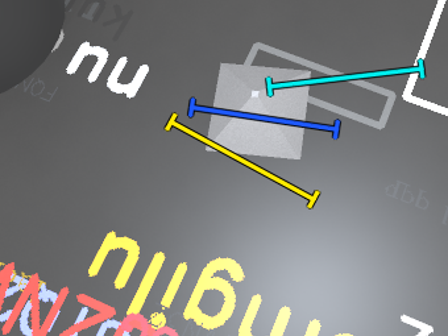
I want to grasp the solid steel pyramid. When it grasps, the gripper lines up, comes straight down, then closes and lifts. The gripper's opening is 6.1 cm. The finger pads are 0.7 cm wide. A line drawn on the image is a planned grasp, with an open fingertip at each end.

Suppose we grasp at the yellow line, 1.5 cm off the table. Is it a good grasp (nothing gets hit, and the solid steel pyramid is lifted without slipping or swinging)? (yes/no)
no
